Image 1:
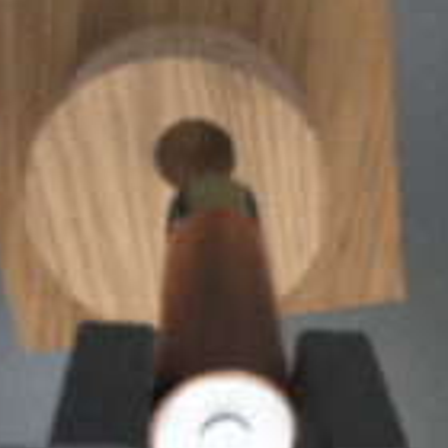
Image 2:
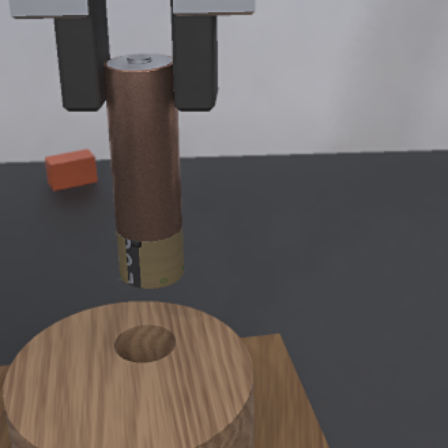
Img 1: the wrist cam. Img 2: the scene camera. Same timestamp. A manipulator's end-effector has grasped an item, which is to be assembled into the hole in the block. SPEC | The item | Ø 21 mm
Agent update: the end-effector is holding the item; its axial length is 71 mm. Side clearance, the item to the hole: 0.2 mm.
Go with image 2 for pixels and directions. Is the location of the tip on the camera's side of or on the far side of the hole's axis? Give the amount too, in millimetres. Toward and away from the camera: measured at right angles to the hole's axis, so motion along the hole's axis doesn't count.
3 mm to the camera's side
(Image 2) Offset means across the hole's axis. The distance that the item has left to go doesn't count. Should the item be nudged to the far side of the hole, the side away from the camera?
Yes
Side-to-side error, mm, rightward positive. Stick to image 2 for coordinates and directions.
4 mm
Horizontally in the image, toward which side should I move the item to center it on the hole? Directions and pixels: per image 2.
The left.
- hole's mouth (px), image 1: (195, 157)
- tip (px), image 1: (213, 216)
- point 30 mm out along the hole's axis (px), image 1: (193, 205)
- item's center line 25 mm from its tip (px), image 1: (216, 272)
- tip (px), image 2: (152, 272)
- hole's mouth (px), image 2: (145, 343)
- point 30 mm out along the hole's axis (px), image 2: (138, 268)
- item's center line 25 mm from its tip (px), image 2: (148, 202)
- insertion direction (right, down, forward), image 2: [0.05, 0.92, 0.39]
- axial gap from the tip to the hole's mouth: 30 mm
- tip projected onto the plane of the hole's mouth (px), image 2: (157, 347)
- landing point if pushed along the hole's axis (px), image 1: (212, 167)
